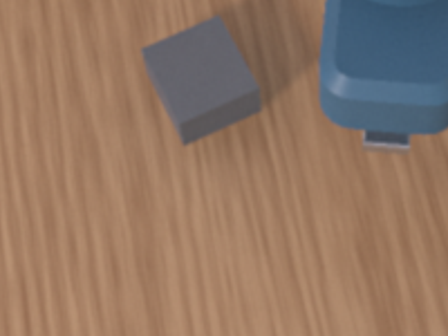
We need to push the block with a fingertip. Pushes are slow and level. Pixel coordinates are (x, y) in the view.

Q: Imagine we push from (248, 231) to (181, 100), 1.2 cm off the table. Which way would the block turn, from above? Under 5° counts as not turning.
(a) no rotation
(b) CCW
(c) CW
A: c
